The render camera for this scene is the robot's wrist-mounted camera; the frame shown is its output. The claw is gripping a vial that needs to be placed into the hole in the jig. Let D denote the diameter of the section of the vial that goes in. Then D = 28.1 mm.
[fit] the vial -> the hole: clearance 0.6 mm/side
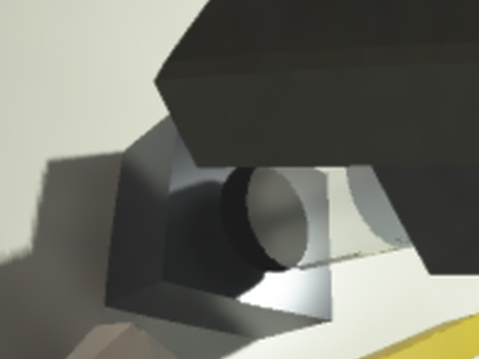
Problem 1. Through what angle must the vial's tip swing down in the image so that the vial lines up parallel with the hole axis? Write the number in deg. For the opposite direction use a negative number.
5
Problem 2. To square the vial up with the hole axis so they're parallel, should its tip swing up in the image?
No
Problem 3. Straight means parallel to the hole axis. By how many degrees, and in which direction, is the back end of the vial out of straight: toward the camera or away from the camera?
5°, toward the camera
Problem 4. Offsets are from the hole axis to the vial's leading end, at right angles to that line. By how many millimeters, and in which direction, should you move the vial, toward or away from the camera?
4 mm away from the camera
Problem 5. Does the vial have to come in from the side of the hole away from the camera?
No
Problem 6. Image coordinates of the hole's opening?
x=266, y=217
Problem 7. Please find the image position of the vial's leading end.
x=293, y=210
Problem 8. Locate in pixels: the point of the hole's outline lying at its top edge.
x=243, y=164
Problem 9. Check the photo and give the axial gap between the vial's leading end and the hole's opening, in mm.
13 mm
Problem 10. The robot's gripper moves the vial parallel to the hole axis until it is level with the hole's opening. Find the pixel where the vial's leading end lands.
x=259, y=226
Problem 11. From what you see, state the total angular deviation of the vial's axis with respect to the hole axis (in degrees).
7°
